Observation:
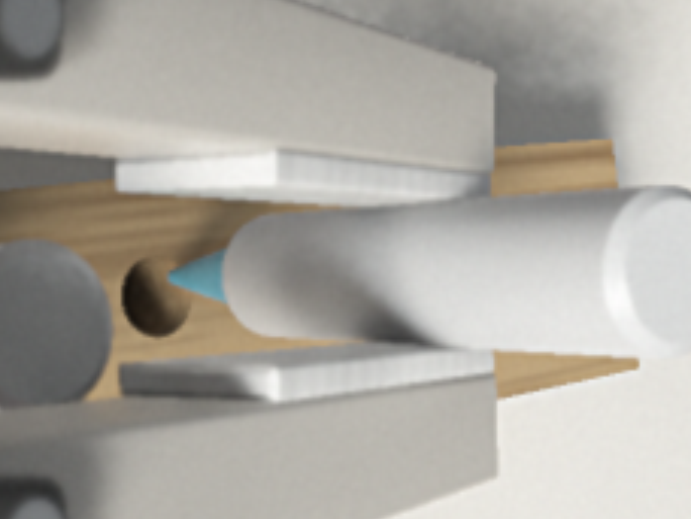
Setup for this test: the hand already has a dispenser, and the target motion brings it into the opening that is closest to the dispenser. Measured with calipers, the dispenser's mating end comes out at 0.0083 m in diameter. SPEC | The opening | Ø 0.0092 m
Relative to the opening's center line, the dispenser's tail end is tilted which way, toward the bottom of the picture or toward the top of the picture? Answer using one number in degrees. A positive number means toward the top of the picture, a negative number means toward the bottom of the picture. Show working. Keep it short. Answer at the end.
Tip at [174, 276]
50 mm back along its center line: [403, 274]
If it were straight, that would be at [426, 245]
The difference has a component of 25.7 px toward the bottom of the picture
At about 11.55 px/mm, that's 25.7 / 11.55 = 2.2 mm
Its tail end leans asin(2.2 / 50) = 3° that way, so its tip points toward the top of the picture
Final answer: -3
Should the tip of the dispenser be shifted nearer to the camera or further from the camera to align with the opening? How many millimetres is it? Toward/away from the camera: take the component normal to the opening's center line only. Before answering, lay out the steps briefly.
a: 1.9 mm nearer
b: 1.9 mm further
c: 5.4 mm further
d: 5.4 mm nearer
Tip at [174, 276], opening at [156, 296]
Gap along the axis ≈ 1.1 mm
Pushed straight in, it lands at [169, 277]
Its miss has a component of 15.0 px further from the camera
Scale that way ≈ 7.7 px/mm
Offset = 15.0 / 7.7 = 1.9 mm
Final answer: a
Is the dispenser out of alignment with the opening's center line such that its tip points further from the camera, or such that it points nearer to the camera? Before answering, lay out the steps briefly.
If it were straight, the dispenser would be seen about 27° from end-on
It's seen about 24° from end-on
Its tail end leans 27 - 24 = 3° nearer to the camera, so its tip points further from the camera
Final answer: Further
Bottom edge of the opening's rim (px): [161, 337]
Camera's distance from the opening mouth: 18.1 cm
